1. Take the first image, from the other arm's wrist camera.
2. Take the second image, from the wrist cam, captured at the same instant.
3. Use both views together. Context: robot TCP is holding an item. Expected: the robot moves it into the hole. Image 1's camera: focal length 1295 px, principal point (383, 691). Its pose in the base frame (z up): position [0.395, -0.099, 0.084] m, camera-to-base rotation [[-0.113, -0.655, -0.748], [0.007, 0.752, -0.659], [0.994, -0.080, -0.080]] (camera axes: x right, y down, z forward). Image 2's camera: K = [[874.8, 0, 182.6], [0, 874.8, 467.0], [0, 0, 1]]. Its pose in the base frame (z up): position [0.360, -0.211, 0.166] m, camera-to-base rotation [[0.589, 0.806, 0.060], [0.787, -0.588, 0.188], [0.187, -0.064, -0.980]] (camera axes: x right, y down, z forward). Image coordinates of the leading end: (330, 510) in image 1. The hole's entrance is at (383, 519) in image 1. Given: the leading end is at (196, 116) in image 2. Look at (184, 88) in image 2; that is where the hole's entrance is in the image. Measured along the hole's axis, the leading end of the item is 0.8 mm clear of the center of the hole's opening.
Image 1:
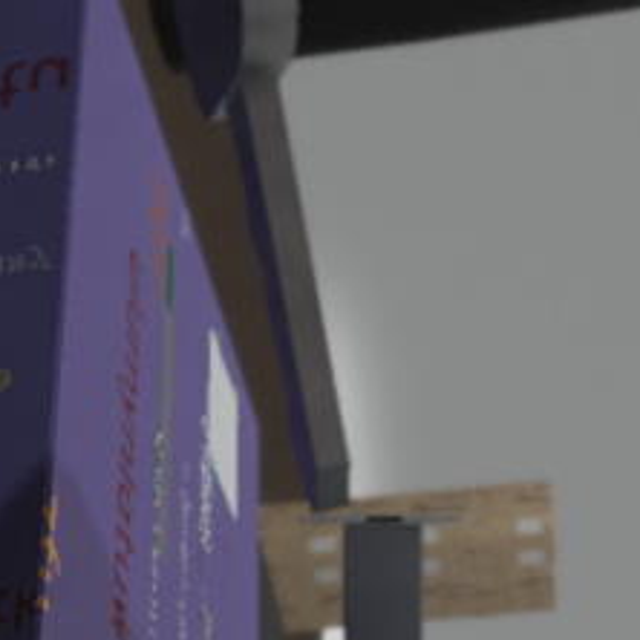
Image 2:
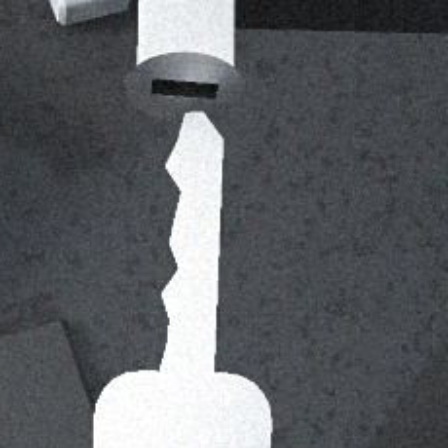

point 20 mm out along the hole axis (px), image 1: (383, 229)
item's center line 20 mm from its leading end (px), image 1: (273, 218)
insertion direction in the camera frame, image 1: [0.00, 0.98, 0.18]
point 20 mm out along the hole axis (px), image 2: (182, 268)
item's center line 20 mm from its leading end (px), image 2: (188, 299)
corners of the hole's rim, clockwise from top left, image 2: (152, 78), (219, 83), (215, 99), (150, 93)
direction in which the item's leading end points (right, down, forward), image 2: [0.04, -1.00, -0.02]
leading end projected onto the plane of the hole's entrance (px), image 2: (196, 110)
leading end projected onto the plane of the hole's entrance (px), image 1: (330, 520)

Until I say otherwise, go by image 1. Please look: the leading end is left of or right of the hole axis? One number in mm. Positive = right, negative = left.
-4

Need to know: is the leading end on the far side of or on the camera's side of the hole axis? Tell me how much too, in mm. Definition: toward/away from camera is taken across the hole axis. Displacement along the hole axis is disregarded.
2 mm to the camera's side

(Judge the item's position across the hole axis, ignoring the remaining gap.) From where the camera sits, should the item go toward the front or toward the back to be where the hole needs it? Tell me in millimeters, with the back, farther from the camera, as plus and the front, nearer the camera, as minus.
+2 mm

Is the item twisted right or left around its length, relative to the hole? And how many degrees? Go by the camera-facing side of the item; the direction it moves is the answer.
17° right

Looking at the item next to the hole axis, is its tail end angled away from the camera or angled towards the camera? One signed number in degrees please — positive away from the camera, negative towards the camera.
0

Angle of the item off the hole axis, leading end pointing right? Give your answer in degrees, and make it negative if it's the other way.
11

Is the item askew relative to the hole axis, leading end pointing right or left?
right
